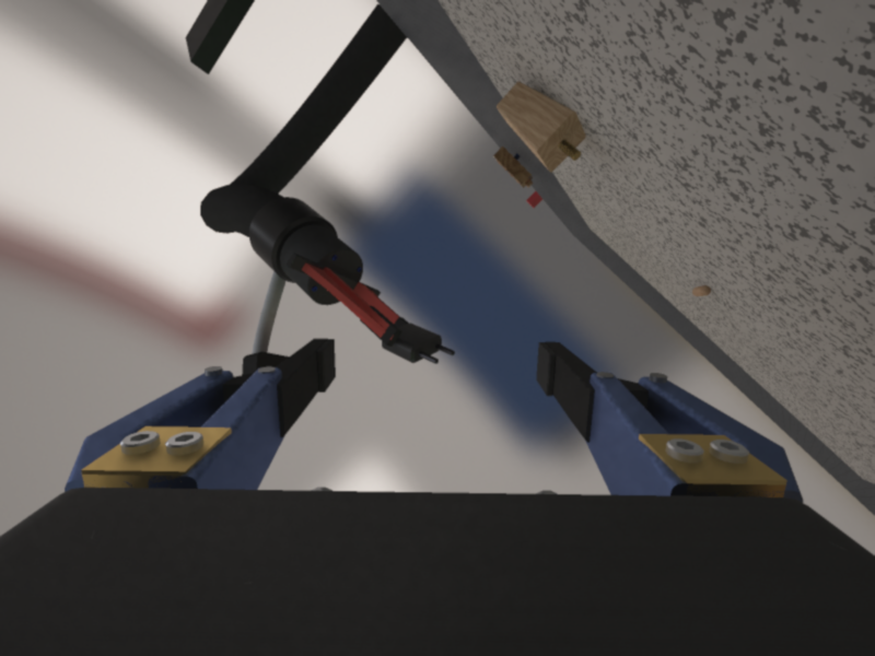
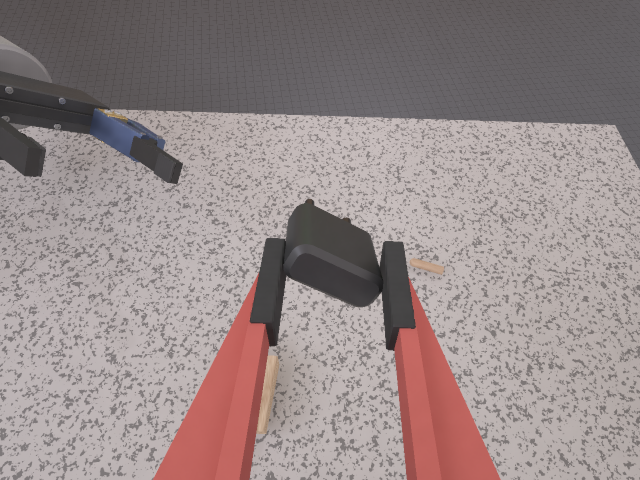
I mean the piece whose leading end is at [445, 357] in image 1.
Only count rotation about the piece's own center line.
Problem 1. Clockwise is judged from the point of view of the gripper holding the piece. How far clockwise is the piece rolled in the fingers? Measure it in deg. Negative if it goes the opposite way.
29

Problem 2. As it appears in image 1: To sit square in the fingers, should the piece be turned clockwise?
Yes

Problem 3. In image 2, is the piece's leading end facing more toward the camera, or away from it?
Away

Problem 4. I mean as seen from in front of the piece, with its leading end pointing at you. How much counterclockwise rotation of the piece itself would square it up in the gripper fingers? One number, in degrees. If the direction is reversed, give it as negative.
-29
